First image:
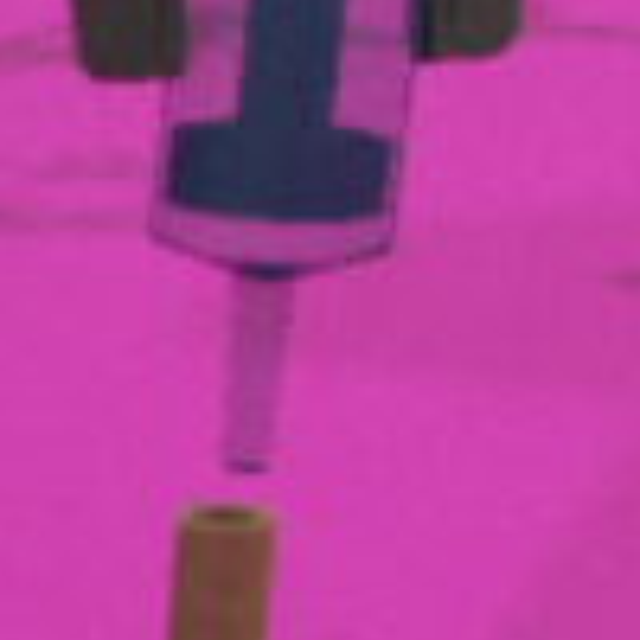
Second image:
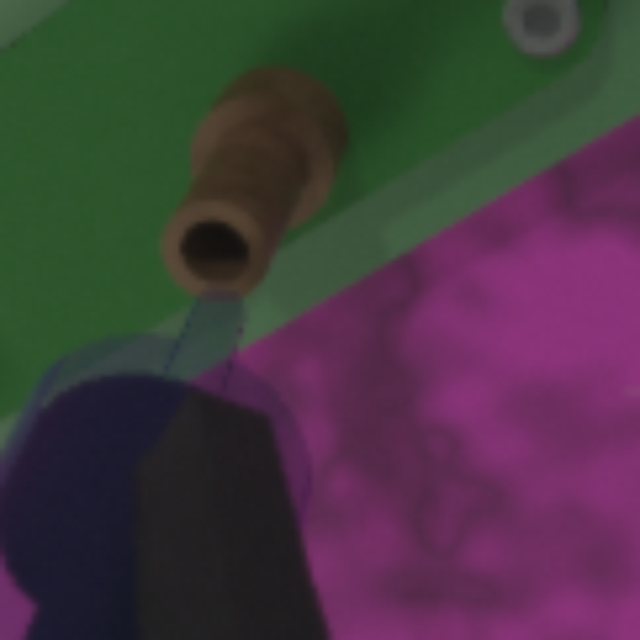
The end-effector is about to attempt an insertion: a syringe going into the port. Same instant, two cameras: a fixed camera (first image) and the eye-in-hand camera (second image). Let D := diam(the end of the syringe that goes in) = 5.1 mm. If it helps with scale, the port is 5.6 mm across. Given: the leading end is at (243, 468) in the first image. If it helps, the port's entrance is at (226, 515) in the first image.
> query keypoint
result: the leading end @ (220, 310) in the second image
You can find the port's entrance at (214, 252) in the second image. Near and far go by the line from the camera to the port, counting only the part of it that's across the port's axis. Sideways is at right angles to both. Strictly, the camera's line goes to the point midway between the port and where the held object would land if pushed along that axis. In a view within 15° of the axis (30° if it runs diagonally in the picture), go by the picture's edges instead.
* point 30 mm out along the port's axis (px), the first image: (252, 176)
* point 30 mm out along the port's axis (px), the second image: (111, 447)
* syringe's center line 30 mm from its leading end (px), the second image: (128, 555)
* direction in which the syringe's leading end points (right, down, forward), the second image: [0.22, -0.43, 0.87]
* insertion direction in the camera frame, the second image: [0.25, -0.36, 0.90]
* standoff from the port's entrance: 3 mm
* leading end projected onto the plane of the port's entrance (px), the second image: (230, 291)
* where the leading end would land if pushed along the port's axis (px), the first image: (240, 505)
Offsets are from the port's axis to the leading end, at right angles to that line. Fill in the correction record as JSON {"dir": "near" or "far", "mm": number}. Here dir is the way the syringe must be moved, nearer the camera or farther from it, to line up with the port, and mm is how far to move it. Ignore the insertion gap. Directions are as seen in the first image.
{"dir": "near", "mm": 3}
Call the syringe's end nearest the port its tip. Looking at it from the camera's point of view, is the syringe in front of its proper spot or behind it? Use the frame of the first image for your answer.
behind
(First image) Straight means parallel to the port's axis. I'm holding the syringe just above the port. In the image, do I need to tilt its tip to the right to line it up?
Yes
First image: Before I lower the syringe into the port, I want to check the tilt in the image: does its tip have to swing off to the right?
Yes
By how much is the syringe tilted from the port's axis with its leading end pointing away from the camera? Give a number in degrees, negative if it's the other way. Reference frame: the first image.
-4
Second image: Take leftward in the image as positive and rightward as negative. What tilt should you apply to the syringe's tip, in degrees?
-3°
